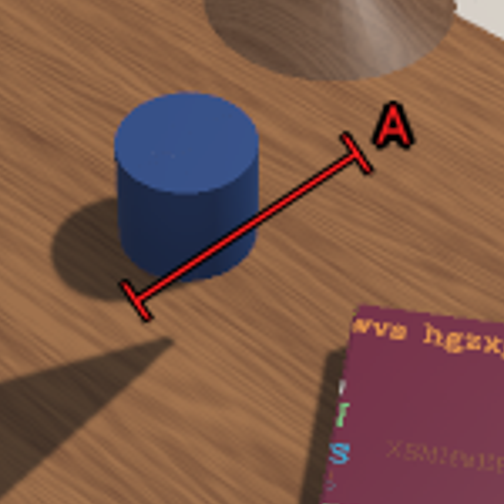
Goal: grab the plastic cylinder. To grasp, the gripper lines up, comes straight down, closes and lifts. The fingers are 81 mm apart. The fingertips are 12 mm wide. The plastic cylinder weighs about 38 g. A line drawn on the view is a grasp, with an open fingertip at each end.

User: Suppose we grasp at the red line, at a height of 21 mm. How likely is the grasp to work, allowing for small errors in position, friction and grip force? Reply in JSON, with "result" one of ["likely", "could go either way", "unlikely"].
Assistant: {"result": "unlikely"}
